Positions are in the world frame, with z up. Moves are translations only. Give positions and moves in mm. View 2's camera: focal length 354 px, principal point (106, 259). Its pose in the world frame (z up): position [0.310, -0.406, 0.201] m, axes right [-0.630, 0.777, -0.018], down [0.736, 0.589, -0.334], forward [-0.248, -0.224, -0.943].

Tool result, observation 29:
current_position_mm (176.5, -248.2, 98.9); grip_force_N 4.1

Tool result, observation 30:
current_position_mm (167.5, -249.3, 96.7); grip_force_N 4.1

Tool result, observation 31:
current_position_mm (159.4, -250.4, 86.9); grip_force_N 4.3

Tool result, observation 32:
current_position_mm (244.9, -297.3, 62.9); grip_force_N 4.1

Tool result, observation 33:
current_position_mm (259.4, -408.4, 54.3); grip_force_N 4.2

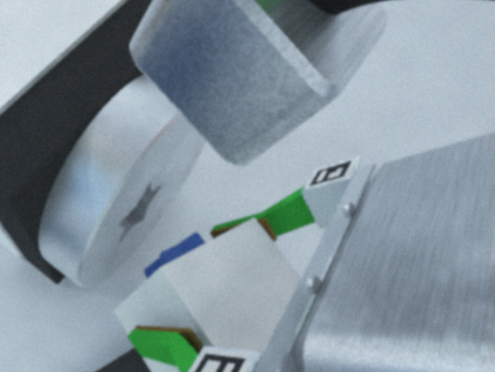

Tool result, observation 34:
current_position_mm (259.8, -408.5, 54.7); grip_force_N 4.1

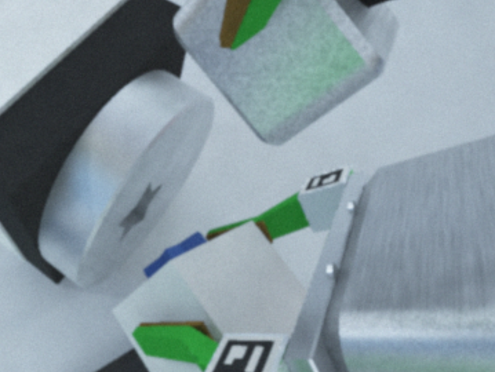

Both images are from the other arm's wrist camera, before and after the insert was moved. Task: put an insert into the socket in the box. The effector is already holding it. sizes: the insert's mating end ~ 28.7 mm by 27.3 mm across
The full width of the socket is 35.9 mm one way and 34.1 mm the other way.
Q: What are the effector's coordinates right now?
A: (259.8, -408.5, 54.7)
